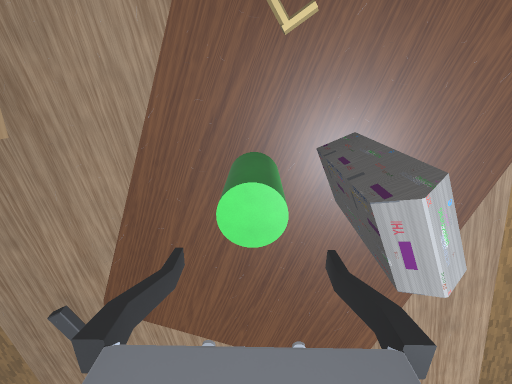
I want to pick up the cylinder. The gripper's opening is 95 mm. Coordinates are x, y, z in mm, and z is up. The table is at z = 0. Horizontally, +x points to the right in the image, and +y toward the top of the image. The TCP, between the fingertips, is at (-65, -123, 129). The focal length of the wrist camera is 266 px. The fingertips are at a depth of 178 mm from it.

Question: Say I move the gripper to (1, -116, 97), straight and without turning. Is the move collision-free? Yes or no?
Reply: No

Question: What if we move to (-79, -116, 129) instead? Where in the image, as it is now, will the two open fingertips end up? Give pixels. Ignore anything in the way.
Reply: (162, 247) and (306, 249)

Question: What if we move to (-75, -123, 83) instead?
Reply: (186, 224) and (301, 226)

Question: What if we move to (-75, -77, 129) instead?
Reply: (160, 193) and (316, 195)

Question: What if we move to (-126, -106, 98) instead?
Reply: (112, 213) and (238, 215)

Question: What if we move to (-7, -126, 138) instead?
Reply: (271, 269) and (420, 272)

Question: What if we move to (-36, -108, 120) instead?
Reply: (228, 230) and (369, 232)

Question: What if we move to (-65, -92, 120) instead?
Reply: (182, 208) and (327, 210)

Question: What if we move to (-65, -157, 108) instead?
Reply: (195, 278) and (315, 280)
